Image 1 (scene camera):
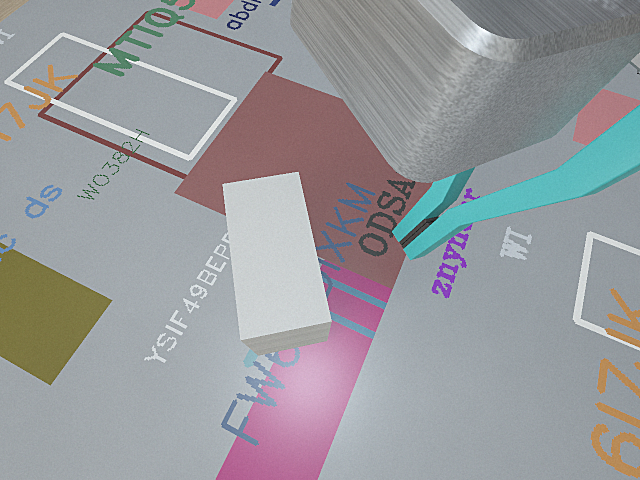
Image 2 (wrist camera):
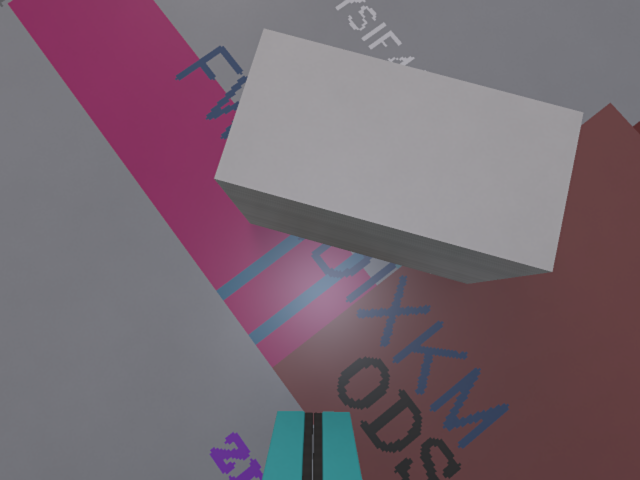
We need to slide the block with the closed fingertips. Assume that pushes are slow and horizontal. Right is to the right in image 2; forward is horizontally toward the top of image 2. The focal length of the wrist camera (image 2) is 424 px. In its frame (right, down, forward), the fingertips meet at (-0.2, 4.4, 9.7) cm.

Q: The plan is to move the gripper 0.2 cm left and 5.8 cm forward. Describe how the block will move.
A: It slides, and turns clockwise by about 25° (seen from above).

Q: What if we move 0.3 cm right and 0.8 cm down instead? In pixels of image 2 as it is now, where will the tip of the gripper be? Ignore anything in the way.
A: (324, 421)

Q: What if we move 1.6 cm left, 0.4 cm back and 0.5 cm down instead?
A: (246, 442)

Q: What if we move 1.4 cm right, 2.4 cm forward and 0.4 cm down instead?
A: (368, 323)

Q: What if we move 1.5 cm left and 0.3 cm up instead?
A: (246, 435)
